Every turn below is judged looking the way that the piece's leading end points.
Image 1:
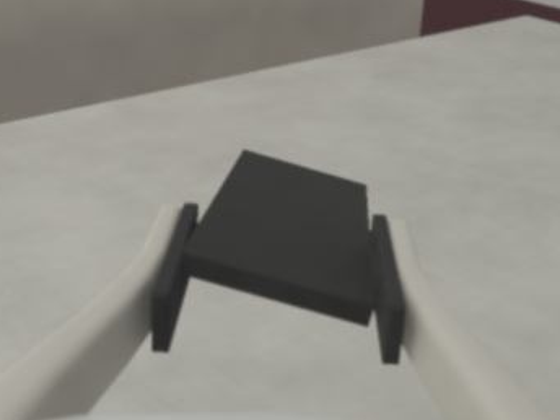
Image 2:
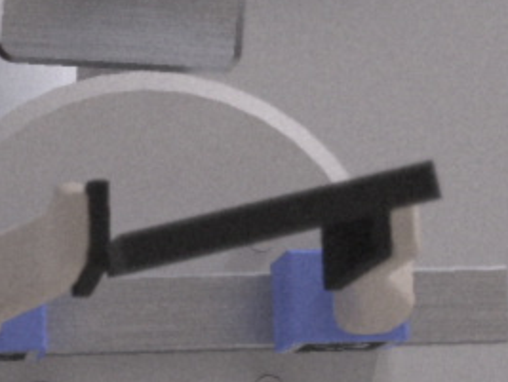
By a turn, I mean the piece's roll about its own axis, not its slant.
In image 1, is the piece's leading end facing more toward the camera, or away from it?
away

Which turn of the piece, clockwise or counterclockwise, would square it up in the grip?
counterclockwise
